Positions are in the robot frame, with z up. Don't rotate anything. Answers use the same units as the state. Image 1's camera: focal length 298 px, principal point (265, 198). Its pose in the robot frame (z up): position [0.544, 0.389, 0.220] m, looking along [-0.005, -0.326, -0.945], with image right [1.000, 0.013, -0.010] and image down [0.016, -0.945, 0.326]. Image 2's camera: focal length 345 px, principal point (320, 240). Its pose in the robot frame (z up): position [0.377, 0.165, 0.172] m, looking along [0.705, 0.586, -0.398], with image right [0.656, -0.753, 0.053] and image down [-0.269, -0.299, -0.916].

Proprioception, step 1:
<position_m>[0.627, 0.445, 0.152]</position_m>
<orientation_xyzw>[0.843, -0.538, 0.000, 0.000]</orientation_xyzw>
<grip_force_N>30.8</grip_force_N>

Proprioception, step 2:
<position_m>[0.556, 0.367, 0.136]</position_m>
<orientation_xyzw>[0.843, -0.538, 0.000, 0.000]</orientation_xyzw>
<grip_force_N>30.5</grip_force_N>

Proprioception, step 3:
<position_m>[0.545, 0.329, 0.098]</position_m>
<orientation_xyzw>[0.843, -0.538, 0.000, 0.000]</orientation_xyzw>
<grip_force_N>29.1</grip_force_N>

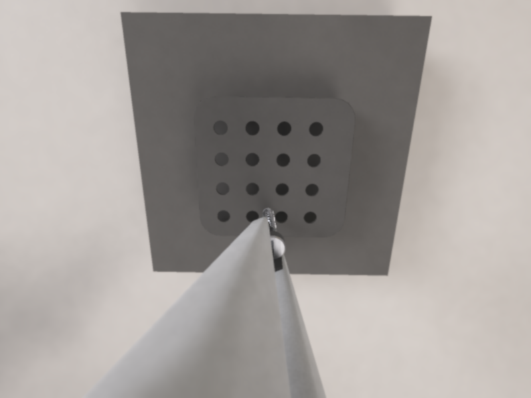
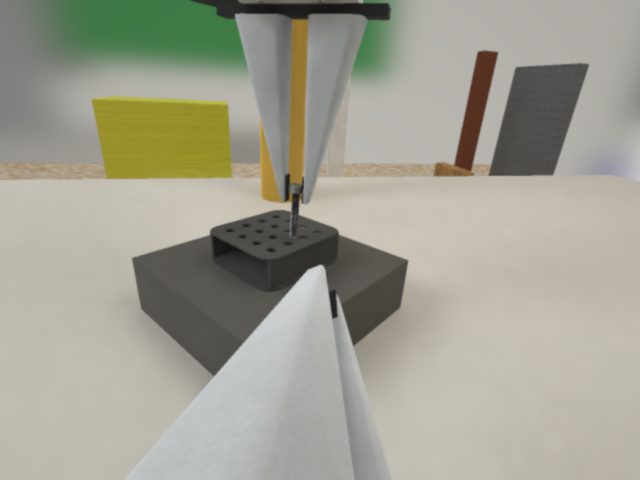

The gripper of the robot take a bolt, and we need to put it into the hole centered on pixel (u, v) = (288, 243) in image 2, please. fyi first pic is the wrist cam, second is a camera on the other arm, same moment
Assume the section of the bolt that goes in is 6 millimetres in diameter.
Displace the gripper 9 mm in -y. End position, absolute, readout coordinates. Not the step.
[0.545, 0.320, 0.098]
